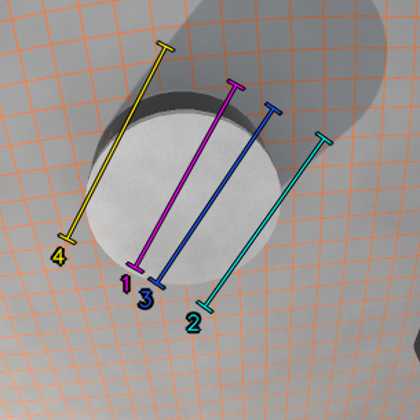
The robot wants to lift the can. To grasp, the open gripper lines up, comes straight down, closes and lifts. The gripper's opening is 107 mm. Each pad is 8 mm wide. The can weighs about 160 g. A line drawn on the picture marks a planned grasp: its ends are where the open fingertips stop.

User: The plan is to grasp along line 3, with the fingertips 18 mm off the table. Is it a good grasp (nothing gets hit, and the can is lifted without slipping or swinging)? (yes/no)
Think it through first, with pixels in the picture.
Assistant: Open fingertips: (156, 283) and (273, 108)
Way in: clear.
The fingers overlap it by 17 mm from their tips.
Width at the pads: 81 mm
Once gripped, the pads press on it about 15° from head-on.
Weight: about 160 g
Center of mass: (182, 188), 15 mm horizontally from the middle of where it's gripped
The pads can hold that.
Answer: yes
